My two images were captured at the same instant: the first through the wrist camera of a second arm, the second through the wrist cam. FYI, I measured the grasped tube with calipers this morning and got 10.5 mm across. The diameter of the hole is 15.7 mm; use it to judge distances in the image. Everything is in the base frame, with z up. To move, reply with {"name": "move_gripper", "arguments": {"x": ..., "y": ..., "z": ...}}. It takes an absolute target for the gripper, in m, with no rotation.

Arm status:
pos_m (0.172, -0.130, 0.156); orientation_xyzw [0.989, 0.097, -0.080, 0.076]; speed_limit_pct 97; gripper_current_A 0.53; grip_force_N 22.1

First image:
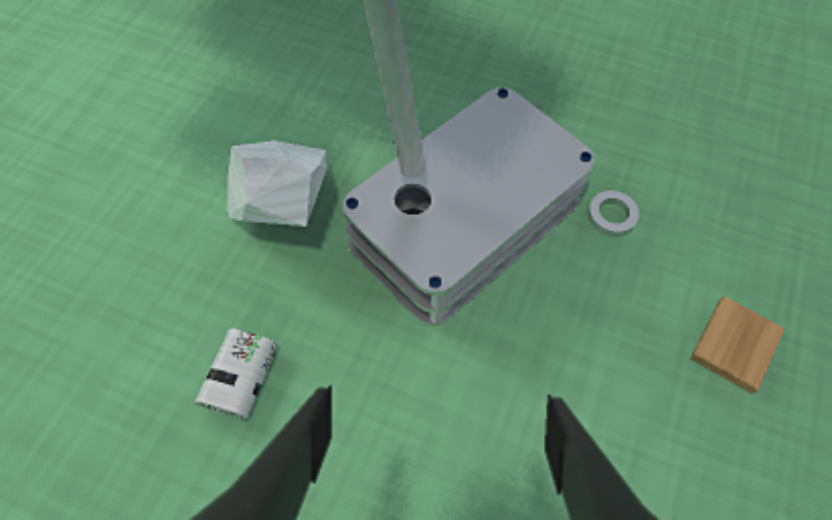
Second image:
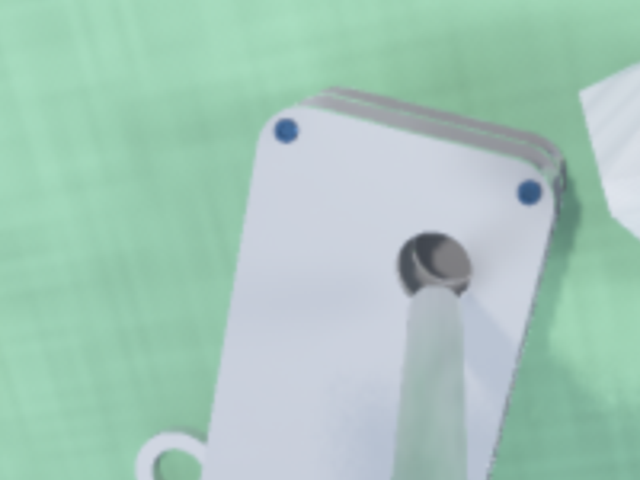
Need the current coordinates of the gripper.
(0.172, -0.130, 0.156)

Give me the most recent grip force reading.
22.1 N
